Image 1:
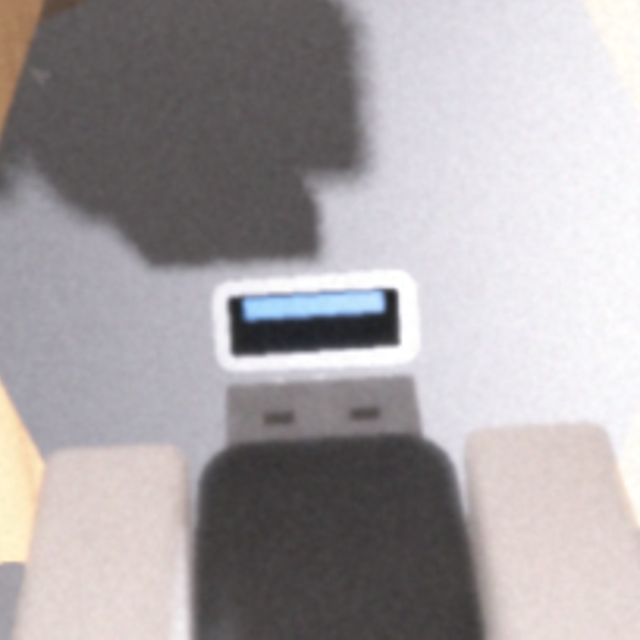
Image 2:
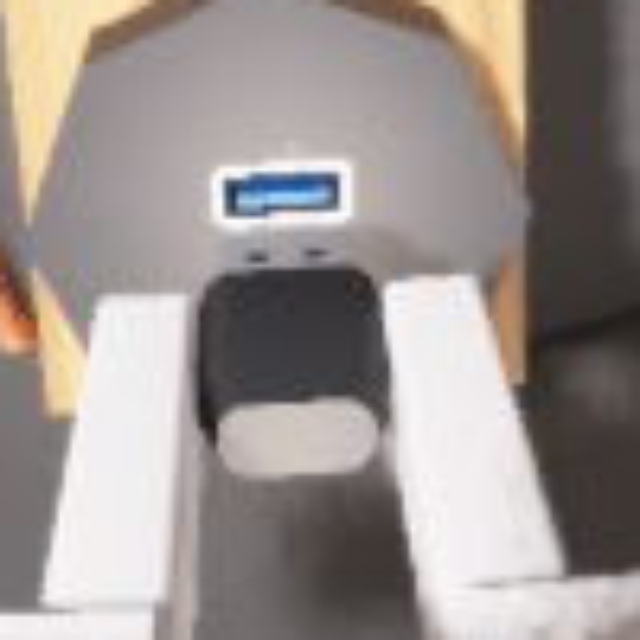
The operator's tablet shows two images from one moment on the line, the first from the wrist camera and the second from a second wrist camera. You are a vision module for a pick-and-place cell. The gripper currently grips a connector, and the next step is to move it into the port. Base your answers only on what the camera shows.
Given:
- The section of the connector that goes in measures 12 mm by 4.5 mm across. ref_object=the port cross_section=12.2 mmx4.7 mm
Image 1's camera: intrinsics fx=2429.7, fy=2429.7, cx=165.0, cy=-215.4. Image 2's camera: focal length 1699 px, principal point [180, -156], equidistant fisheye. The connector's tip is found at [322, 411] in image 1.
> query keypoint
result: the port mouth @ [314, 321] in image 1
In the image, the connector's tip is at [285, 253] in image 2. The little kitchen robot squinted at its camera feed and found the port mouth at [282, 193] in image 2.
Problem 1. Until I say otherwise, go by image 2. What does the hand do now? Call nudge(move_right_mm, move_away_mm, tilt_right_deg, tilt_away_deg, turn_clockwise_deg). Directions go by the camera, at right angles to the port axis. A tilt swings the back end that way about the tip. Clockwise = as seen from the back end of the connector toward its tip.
nudge(0.1, -0.1, 0, 0, 0)
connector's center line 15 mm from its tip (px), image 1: [329, 521]
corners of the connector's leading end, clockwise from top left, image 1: [225, 383], [414, 372], [418, 439], [230, 449]
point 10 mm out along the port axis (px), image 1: [318, 380]
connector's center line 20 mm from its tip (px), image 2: [291, 349]
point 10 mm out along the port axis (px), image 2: [285, 231]
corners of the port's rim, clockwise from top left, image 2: [221, 175], [341, 167], [344, 210], [224, 218]
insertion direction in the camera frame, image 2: [0.03, -0.17, 0.98]
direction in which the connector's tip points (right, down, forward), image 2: [0.03, -0.17, 0.98]
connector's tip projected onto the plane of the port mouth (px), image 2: [282, 194]
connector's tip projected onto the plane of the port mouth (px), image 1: [315, 320]
